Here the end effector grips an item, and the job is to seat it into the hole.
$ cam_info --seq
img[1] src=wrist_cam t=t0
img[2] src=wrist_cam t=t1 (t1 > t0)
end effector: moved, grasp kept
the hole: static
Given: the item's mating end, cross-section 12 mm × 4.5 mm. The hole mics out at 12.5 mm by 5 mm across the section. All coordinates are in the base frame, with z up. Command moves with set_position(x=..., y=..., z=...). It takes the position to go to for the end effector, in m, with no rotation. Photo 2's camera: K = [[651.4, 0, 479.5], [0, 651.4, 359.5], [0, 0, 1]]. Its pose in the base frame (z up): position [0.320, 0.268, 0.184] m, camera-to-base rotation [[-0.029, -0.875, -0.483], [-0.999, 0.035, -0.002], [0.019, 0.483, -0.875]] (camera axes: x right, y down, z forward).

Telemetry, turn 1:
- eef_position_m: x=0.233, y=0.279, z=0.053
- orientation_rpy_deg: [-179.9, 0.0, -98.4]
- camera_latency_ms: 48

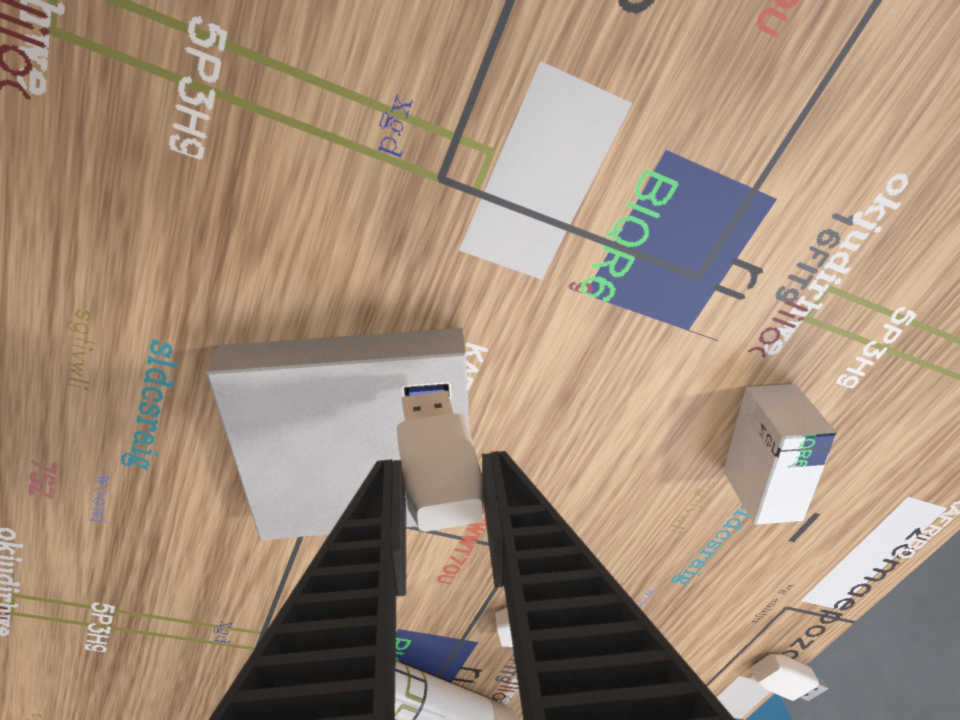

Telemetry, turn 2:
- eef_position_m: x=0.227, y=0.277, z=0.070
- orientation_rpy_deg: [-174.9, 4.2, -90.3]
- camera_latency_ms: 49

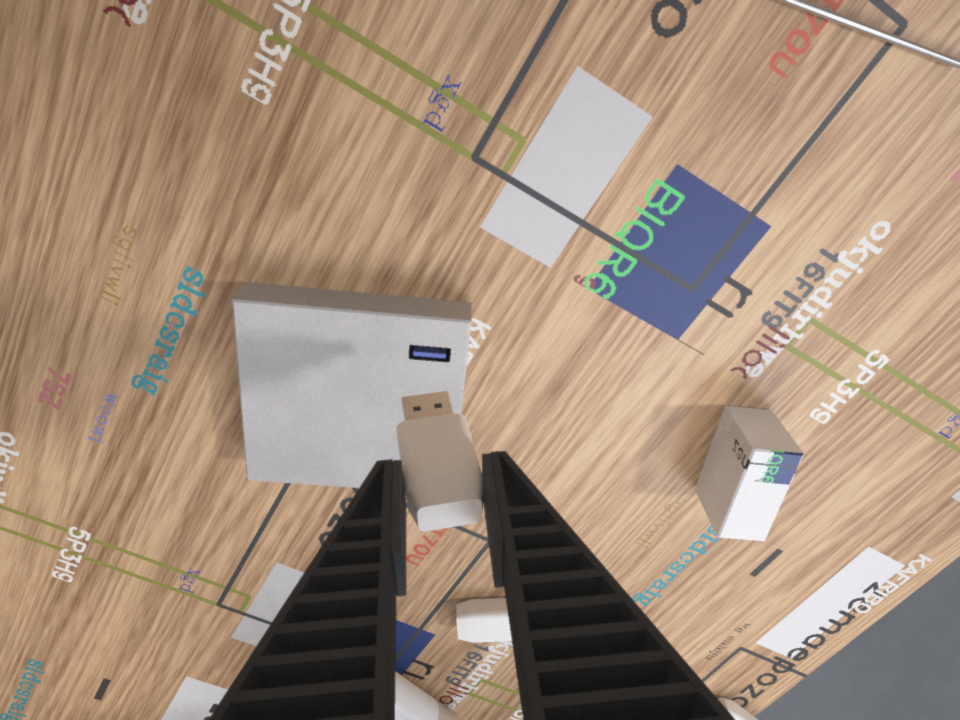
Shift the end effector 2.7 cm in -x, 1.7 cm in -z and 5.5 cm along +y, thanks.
set_position(x=0.200, y=0.332, z=0.053)

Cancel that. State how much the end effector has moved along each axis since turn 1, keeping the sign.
x=-0.006, y=-0.002, z=0.017
